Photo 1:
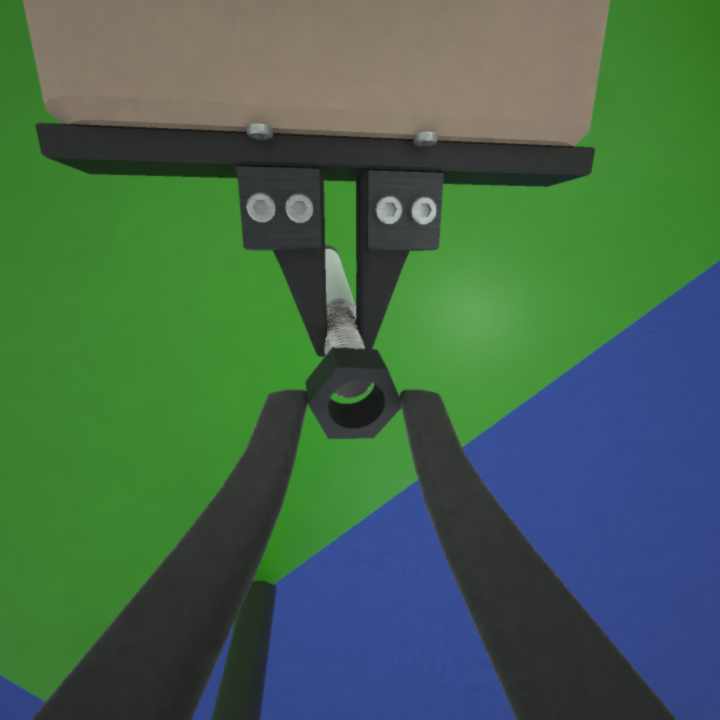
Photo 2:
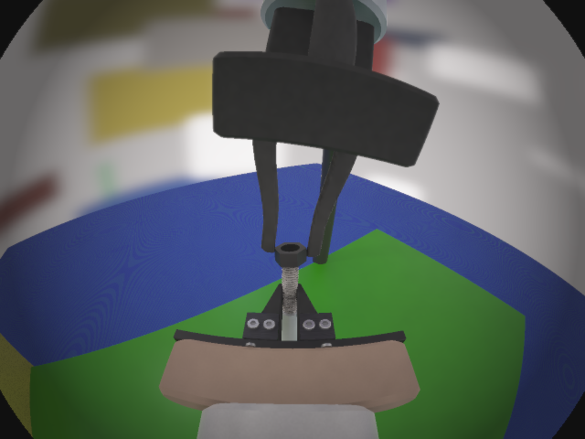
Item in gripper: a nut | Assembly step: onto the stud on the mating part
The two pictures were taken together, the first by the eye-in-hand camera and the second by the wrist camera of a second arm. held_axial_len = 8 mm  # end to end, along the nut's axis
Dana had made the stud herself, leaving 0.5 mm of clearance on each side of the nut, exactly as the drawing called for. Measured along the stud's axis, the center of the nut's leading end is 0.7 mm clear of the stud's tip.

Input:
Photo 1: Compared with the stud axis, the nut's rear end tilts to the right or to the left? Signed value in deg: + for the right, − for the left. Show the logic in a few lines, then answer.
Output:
Leading end at (349, 381)
10 mm back along its center line: (358, 410)
If it were straight, that would be at (354, 410)
The difference has a component of 3.6 px to the right
At about 5.41 px/mm, that's 3.6 / 5.41 = 0.7 mm
Its rear end leans asin(0.7 / 10) = 4° that way, so its leading end points to the left
Answer: 4
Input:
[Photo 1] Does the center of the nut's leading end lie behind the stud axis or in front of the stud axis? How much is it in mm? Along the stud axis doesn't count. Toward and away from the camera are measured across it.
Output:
0.0 mm
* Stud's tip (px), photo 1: (350, 379)
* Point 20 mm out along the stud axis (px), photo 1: (362, 444)
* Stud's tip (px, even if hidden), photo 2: (290, 262)
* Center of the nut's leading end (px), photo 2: (290, 261)
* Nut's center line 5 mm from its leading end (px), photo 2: (290, 253)
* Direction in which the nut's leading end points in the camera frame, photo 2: [0.04, 0.96, 0.29]
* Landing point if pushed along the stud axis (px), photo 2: (290, 262)
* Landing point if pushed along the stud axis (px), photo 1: (349, 380)
